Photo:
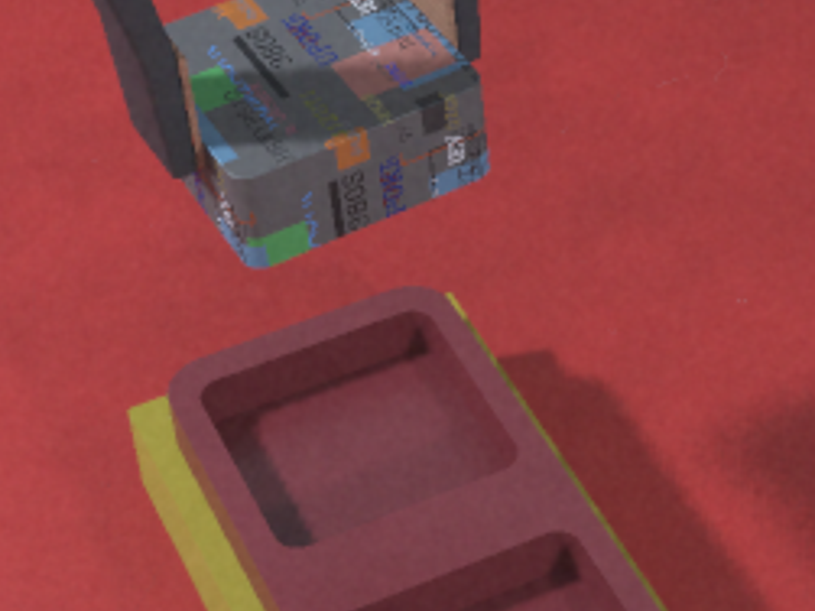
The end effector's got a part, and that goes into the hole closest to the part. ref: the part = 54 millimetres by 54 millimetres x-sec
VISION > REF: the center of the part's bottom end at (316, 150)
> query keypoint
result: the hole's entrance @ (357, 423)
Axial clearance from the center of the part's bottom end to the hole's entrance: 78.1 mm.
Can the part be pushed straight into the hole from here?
Not yet. Turn the part 4.3 deg clockwise, as seen from its top. Then push it straight in.
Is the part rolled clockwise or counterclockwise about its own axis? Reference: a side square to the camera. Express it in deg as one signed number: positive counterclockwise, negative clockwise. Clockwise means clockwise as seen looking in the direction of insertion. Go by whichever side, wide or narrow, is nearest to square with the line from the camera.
20.6
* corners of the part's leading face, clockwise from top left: (141, 128), (374, 38), (497, 173), (252, 275)
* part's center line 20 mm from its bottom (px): (304, 72)
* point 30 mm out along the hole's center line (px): (343, 324)
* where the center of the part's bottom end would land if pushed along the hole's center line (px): (353, 422)
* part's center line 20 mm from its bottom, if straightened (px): (306, 73)
